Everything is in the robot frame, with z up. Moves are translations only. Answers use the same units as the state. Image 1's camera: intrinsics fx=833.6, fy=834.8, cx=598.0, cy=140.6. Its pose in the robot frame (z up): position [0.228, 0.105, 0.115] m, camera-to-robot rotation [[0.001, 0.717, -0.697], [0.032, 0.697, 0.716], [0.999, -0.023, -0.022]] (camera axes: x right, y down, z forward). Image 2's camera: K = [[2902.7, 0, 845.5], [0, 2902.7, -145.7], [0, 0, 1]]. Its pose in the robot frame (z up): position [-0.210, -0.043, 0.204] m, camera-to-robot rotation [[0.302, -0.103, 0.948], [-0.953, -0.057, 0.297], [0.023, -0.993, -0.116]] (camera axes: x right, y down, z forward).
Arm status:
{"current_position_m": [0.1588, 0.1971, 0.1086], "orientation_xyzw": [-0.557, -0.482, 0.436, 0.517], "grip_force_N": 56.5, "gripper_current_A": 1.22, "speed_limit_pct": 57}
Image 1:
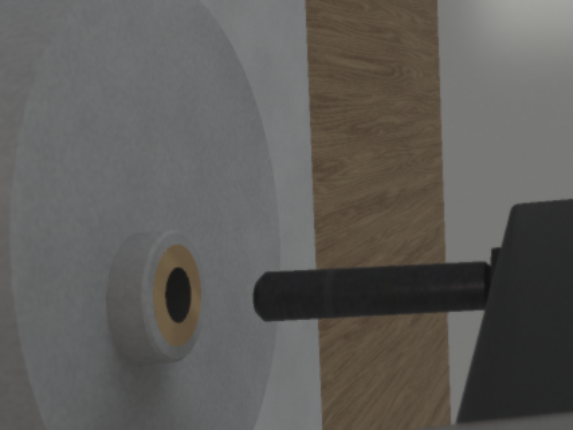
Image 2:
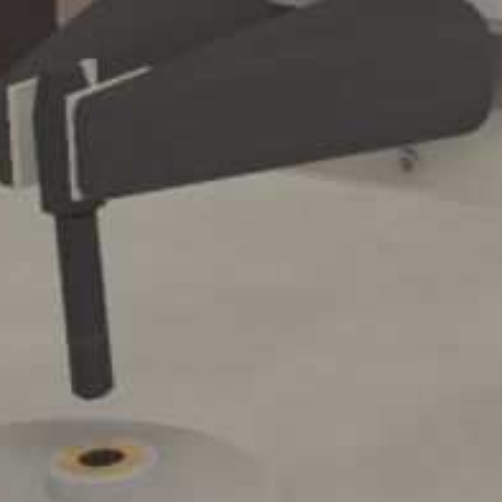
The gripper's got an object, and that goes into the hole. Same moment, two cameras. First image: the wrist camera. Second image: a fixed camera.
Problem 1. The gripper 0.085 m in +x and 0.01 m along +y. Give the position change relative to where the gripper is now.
[0.0850, 0.0100, 0.0000]
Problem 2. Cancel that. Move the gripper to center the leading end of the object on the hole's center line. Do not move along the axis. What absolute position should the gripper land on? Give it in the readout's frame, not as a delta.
[0.1582, 0.1960, 0.1085]
